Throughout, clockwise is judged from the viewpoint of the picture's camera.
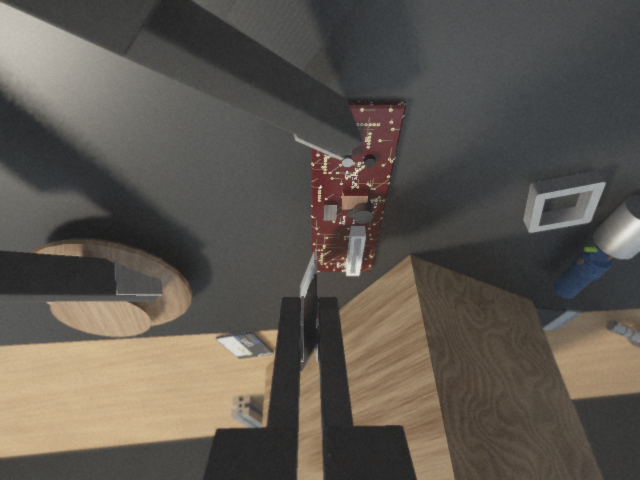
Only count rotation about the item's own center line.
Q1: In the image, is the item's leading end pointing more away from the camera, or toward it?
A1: Away

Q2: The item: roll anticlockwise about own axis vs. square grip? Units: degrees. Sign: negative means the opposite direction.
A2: -13.9
